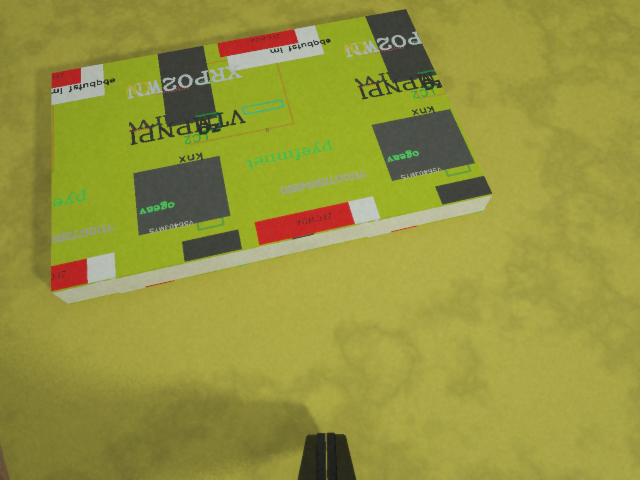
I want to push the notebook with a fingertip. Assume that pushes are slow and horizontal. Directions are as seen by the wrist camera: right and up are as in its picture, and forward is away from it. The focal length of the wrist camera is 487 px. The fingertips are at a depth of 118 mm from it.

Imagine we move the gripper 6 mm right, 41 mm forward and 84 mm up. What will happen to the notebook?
It slides, and turns counterclockwise by about 25° (seen from above).
